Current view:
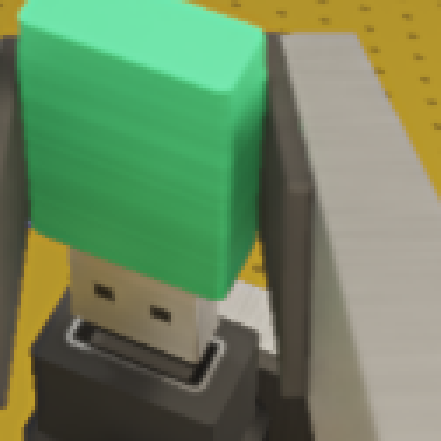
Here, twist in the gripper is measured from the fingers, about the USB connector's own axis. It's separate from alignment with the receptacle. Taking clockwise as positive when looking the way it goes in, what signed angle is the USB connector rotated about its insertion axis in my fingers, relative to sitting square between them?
27°
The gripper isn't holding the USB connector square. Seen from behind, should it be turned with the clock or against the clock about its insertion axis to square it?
It should be turned against the clock.
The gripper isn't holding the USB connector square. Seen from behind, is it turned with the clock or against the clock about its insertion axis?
It's turned with the clock.
